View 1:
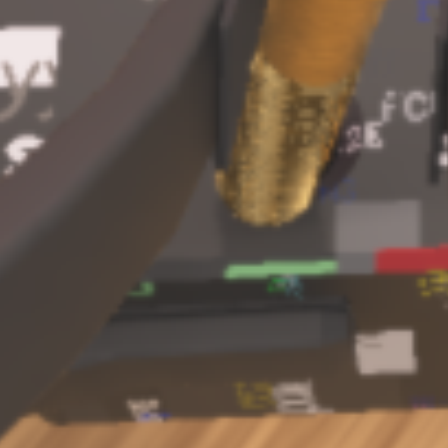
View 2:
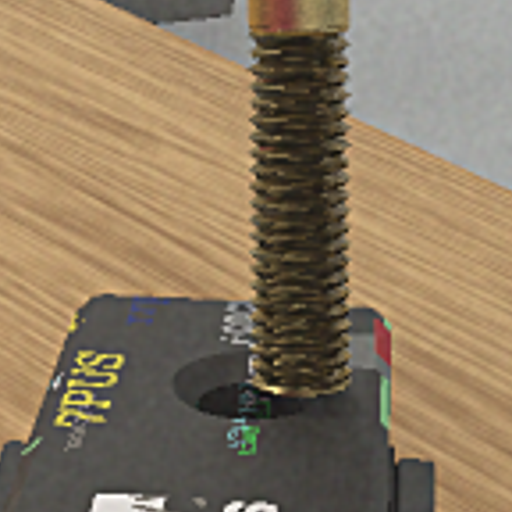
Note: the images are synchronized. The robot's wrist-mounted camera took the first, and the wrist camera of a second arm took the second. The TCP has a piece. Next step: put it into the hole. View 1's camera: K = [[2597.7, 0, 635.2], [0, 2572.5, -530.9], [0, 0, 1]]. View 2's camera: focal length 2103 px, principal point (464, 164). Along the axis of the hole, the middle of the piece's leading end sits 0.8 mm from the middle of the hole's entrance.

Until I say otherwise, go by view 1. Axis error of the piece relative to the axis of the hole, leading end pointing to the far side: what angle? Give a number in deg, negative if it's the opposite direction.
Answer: -1
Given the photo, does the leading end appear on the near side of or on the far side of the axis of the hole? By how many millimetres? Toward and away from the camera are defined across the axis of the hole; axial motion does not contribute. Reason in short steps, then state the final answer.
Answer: View 1: leading end at (266, 179), hole at (286, 132)
View 2: leading end at (301, 385), hole at (250, 384)
Let g be the gap along the axis, d the offset away from view 1's camera, and s the offset to the right in view 1
s ≈ -2.3 mm
In view 1 it looks -3.2 mm out along the axis: 0.33 g + 0.94 d + 0.01 s = -3.2
In view 2 it looks 0.0 mm out along the axis: 0.9 g - 0.07 d + 0.43 s = 0.0
Solving: g = 0.8 mm, d = -3.7 mm
Answer: Near side, 3.7 mm
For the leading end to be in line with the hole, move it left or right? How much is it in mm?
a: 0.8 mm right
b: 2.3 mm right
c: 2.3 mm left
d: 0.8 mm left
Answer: b
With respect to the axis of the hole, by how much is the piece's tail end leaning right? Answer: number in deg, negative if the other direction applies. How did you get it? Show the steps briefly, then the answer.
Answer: Leading end at (266, 179)
30 mm back along its center line: (318, 21)
If it were straight, that would be at (236, 41)
The difference has a component of 84.4 px right
At about 14.68 px/mm, that's 84.4 / 14.68 = 5.7 mm
Its tail end leans asin(5.7 / 30) = 11° that way, so its leading end points left
Answer: 11
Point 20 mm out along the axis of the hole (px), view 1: (269, 41)
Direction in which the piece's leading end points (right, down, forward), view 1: [-0.23, 0.58, 0.78]
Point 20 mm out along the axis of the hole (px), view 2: (257, 143)
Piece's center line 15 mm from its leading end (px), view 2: (299, 194)
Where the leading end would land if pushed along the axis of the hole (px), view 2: (300, 395)
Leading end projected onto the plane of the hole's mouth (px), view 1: (266, 182)
